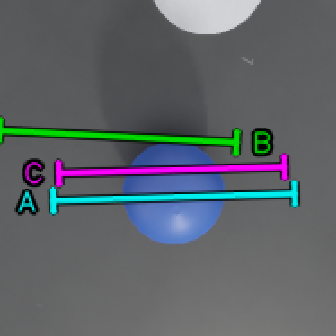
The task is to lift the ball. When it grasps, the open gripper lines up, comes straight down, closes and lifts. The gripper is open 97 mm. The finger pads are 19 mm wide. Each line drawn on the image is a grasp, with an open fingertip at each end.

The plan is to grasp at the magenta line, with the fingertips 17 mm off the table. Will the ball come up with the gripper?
Yes
